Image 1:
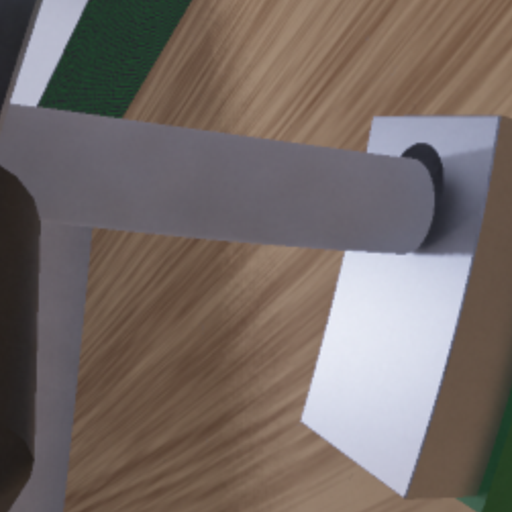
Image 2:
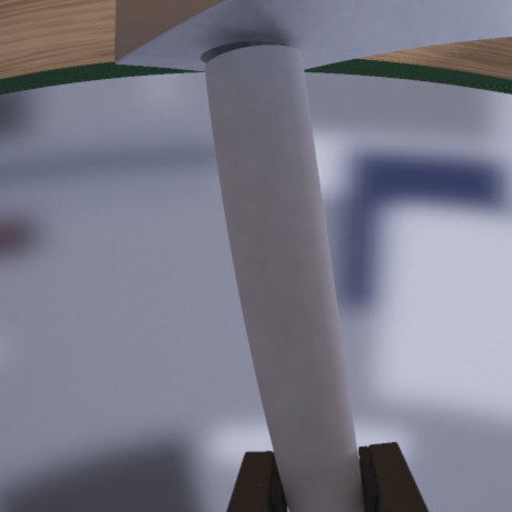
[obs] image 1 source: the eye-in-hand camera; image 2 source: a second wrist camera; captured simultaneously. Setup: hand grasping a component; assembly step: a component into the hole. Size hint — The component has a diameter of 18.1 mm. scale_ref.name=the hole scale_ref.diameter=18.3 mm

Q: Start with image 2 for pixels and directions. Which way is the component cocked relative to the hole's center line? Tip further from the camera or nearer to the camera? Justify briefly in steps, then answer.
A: Tip at [253, 62]
50 mm back along its center line: [292, 323]
If it were straight, that would be at [272, 322]
The difference has a component of 4.0 px nearer to the camera
At about 1.79 px/mm, that's 4.0 / 1.79 = 2.2 mm
Its tail end leans asin(2.2 / 50) = 3° that way, so its tip points further from the camera
Final answer: further
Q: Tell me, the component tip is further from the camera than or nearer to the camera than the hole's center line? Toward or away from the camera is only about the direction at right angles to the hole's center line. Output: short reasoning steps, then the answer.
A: Image 2: tip at [253, 62], hole at [247, 55]
Image 1: tip at [405, 206], hole at [413, 189]
Let g be the gap along the axis, d the offset away from image 2's camera, and s the offset to the right in image 2
s ≈ 1.1 mm
In image 2 it looks 1.3 mm out along the axis: 0.96 g + 0.27 d = 1.3
In image 1 it looks 3.4 mm across the axis (down is positive): -0.68 d + 0.74 s = 3.4
Solving: g = 2.4 mm, d = -3.8 mm
Final answer: nearer
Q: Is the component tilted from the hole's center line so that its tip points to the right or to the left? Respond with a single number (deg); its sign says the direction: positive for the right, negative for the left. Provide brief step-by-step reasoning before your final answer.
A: Tip at [253, 62]
50 mm back along its center line: [292, 323]
If it were straight, that would be at [272, 322]
The difference has a component of 19.9 px to the right
At about 5.12 px/mm, that's 19.9 / 5.12 = 3.9 mm
Its tail end leans asin(3.9 / 50) = 4° that way, so its tip points to the left
Final answer: -4
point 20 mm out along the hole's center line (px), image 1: [327, 169]
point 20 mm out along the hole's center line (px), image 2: [252, 155]
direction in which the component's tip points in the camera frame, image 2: [-0.14, -0.97, -0.20]
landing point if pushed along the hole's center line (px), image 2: [252, 49]
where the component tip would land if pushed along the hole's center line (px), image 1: [416, 208]
